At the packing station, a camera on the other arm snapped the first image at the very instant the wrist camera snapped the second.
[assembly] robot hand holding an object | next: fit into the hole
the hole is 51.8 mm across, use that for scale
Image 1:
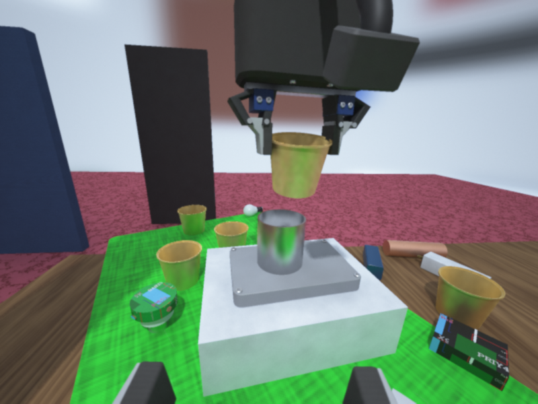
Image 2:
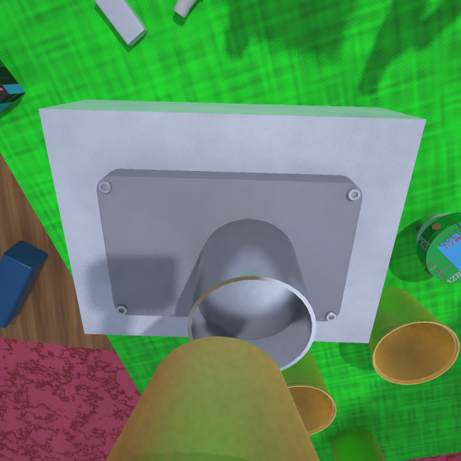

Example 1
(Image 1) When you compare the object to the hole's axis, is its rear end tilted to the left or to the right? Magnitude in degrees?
2° right

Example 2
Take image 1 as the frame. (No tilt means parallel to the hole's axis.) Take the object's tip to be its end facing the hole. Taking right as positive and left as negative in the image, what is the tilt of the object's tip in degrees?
-2°

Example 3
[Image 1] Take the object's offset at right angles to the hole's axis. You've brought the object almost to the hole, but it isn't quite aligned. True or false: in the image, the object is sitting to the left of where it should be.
False

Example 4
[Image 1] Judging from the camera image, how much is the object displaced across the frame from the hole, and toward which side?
12 mm toward the right

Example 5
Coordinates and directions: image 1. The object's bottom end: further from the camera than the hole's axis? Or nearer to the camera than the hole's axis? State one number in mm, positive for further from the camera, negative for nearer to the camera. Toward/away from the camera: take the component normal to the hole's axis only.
+4

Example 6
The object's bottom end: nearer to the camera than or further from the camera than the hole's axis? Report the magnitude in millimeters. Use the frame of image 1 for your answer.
4 mm further

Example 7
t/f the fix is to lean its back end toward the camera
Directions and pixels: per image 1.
false

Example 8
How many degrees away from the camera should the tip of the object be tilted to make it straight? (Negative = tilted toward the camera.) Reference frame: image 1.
-10°

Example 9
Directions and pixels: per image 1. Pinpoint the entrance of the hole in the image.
(281, 217)

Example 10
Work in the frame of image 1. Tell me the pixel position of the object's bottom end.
(293, 188)

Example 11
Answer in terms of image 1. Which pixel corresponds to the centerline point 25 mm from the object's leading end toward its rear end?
(296, 167)

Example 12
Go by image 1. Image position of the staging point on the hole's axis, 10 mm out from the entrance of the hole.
(282, 209)

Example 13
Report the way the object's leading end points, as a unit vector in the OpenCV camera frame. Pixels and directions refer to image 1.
[-0.05, 0.88, 0.47]

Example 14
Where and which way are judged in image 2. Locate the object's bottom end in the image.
(218, 397)

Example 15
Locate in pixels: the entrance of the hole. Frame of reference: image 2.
(251, 330)

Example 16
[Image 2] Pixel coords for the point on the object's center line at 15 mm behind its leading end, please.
(216, 433)

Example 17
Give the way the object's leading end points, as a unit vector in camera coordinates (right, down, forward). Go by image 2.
[0.00, -0.25, 0.97]

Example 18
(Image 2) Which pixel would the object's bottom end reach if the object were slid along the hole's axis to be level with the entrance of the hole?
(222, 329)

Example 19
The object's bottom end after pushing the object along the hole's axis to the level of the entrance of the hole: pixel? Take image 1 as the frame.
(292, 216)

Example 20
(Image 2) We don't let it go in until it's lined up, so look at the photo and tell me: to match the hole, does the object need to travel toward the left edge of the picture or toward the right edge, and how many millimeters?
Toward the right edge, 13 mm

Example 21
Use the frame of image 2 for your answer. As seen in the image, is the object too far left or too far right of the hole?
Too far left
